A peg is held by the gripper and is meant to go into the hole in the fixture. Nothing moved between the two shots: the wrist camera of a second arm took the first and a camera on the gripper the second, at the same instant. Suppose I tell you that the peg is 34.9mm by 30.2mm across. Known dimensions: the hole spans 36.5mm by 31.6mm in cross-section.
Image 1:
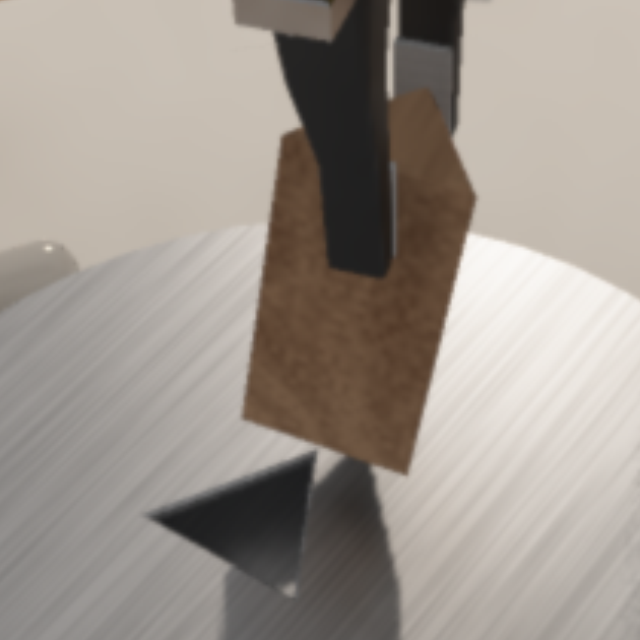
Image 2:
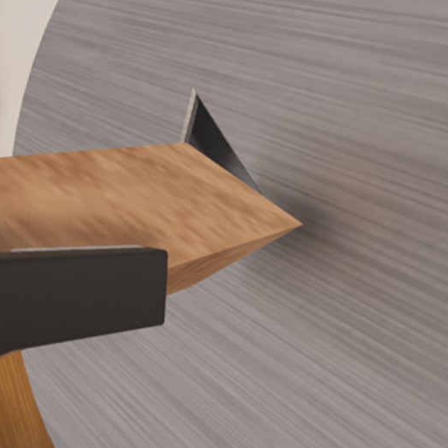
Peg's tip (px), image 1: [339, 422]
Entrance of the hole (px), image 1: [251, 519]
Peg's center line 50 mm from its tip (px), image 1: [382, 209]
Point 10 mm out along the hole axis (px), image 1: [247, 487]
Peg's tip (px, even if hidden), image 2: [226, 217]
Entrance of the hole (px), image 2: [202, 168]
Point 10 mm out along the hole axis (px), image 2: [173, 165]
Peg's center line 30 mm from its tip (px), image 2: [140, 239]
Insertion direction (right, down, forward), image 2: [0.73, 0.02, 0.68]
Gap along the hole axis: 1.10 cm
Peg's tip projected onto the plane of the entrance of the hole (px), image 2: [257, 218]
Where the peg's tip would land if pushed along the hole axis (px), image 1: [341, 458]
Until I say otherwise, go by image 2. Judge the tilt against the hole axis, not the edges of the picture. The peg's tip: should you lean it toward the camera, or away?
toward
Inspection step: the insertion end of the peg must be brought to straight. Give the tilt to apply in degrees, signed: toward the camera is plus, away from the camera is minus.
10°
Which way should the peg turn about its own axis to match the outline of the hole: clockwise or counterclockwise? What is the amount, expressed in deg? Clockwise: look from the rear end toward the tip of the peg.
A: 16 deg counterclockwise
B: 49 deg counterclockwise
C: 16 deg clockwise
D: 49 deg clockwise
C
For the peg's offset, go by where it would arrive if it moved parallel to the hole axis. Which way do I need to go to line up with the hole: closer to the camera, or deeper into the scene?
Deeper into the scene.
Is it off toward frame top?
No
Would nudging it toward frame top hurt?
No
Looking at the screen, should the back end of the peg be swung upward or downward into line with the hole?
upward
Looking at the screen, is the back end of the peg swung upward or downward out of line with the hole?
downward
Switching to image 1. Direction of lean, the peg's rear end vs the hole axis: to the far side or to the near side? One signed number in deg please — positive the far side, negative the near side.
6
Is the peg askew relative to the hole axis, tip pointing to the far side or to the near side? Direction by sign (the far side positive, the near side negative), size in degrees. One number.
-6
